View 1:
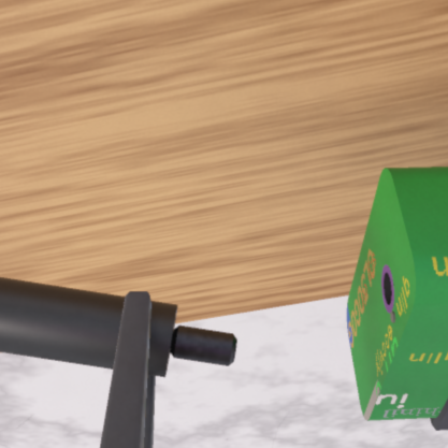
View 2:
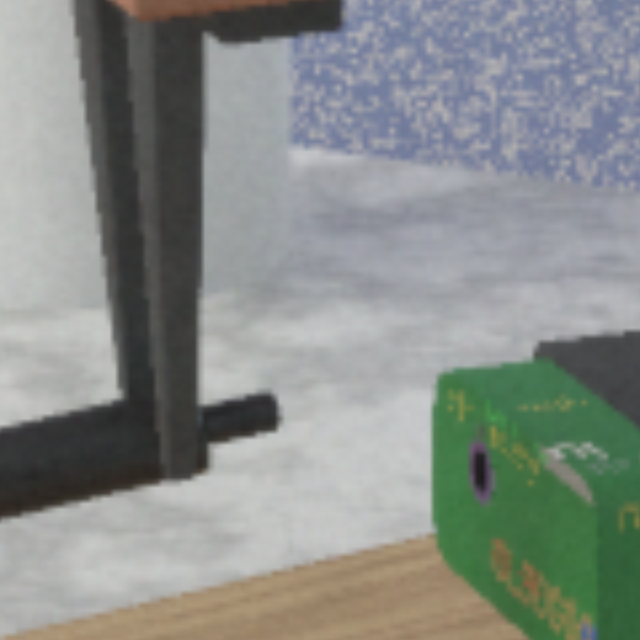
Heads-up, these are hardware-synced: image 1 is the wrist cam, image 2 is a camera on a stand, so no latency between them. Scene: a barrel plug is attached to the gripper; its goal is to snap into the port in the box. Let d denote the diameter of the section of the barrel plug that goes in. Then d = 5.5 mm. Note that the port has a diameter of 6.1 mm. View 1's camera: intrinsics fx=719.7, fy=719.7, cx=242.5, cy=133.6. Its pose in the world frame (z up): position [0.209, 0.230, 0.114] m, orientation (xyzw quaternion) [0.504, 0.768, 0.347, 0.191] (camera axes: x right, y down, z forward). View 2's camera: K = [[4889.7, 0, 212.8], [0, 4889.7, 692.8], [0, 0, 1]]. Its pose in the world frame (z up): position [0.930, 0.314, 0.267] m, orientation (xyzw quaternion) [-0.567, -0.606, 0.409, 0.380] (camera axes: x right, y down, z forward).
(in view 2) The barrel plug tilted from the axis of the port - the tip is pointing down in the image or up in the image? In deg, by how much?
up, 6 deg

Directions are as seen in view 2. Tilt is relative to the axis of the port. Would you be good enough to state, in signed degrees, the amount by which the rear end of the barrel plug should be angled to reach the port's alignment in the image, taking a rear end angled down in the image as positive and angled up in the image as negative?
-6°

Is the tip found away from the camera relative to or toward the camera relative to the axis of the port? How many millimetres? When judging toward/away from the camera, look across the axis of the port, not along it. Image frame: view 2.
toward, 2.9 mm

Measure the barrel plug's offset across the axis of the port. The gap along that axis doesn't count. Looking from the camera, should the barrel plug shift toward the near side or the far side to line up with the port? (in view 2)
Far side

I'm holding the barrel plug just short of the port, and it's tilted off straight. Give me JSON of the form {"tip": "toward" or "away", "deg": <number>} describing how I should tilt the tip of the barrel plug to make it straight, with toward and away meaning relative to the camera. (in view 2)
{"tip": "away", "deg": 9}

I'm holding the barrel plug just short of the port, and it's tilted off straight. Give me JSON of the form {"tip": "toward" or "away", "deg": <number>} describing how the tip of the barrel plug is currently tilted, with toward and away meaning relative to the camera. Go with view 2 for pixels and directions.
{"tip": "toward", "deg": 9}

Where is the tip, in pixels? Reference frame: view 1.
[235, 350]

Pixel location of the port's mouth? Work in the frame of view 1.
[387, 288]

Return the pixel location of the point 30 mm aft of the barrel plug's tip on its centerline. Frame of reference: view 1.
[60, 323]

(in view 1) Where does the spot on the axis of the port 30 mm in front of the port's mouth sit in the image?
[226, 294]

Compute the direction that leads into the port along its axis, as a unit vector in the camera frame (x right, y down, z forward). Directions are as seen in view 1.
[1.00, -0.02, 0.06]

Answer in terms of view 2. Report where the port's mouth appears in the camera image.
[480, 471]

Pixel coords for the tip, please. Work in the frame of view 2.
[277, 409]

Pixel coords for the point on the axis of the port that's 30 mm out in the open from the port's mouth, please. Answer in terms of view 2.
[273, 496]

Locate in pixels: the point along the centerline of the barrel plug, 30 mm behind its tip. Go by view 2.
[60, 460]

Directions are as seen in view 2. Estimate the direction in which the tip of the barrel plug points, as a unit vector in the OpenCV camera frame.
[0.96, -0.23, 0.15]

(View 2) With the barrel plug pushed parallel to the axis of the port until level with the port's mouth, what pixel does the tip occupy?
[478, 386]

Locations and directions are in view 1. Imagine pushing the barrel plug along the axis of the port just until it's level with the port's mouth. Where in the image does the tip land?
[402, 344]
